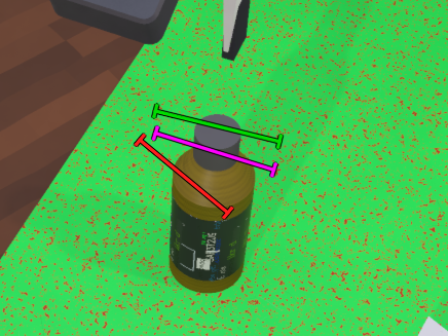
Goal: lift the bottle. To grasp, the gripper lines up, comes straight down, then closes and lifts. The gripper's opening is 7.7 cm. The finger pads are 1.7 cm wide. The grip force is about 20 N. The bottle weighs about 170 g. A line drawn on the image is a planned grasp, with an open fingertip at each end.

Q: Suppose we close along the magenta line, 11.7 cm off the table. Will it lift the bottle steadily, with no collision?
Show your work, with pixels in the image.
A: Open fingertips: [155, 133] and [273, 169]
Way in: clear.
The fingers overlap it by 1.8 cm from their tips.
Width at the pads: 2.7 cm
Once gripped, the pads press on it head-on.
Weight: about 170 g
Center of mass: [210, 211], 0.1 cm horizontally from the middle of where it's gripped
The pads can hold that.
Answer: Yes.
